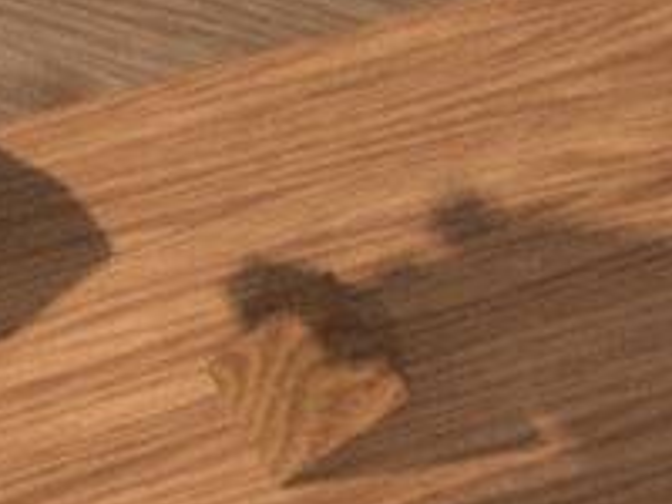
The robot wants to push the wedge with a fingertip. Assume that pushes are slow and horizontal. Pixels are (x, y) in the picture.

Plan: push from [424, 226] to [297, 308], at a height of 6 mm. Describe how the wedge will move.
It slides, and turns counterclockwise by about 30° (seen from above).
